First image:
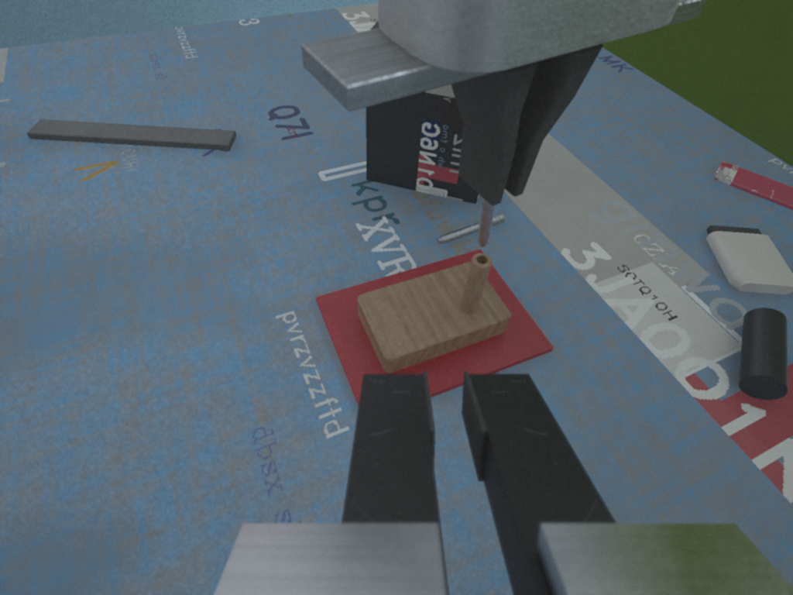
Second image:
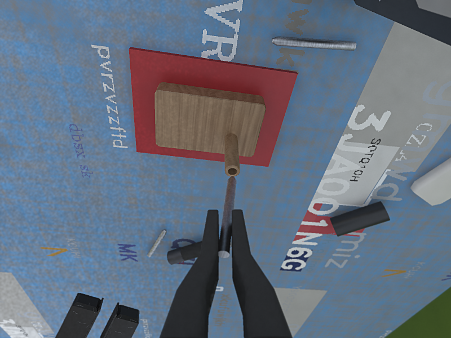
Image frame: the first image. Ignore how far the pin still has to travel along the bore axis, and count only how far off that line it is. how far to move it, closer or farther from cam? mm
closer, 1.0 mm
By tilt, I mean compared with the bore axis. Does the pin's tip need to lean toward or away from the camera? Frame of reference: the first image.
It needs to lean toward the camera.
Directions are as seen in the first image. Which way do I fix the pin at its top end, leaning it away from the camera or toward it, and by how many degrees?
Away from the camera, 4°
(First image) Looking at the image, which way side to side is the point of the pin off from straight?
Right
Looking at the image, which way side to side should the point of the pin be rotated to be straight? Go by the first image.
Left
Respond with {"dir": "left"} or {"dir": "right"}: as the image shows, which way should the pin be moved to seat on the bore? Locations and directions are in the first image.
{"dir": "right"}
